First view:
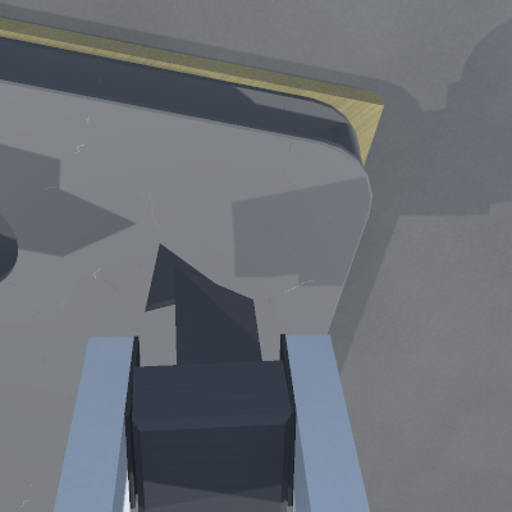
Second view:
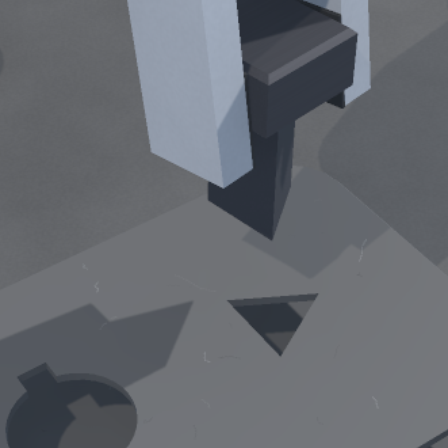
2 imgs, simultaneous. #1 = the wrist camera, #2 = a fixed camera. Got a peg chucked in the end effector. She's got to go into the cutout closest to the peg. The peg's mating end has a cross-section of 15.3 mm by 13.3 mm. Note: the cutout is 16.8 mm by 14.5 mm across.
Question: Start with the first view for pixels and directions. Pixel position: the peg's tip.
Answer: (201, 301)
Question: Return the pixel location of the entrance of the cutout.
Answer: (176, 282)
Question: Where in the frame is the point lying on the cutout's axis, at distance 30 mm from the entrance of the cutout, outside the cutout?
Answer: (167, 396)
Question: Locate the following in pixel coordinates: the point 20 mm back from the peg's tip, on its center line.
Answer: (207, 387)
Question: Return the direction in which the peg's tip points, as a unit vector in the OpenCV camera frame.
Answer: [-0.06, -0.50, 0.86]
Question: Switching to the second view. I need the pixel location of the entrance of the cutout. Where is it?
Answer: (275, 316)
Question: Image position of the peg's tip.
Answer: (256, 208)
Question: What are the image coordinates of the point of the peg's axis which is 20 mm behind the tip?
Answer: (261, 114)
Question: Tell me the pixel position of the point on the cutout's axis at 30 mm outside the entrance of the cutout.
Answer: (273, 188)
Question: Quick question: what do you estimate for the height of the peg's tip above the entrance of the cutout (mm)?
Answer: 17
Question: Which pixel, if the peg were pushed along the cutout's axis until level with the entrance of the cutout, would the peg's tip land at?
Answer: (258, 277)
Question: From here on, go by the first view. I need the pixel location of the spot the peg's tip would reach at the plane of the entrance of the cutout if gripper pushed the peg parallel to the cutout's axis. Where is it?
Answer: (203, 244)
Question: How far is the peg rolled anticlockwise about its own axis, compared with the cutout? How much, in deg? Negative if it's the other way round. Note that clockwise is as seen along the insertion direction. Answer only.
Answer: +12
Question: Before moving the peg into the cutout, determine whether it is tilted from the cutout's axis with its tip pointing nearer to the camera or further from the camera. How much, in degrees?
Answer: 1° nearer
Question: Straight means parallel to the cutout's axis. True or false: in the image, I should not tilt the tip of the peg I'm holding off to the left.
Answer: True
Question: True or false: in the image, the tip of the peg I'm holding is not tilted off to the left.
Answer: False
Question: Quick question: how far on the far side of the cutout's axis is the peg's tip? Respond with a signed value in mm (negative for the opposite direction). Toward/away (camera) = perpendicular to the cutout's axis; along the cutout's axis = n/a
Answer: -9
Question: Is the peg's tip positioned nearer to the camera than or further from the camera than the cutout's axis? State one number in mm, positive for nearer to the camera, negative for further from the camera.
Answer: +9
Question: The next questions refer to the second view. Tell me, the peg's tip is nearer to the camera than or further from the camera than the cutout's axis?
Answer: further
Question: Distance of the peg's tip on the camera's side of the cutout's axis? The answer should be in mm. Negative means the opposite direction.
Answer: -10
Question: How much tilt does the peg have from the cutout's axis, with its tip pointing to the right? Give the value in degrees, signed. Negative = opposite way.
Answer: -3
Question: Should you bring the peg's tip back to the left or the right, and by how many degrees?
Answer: The right, 3°
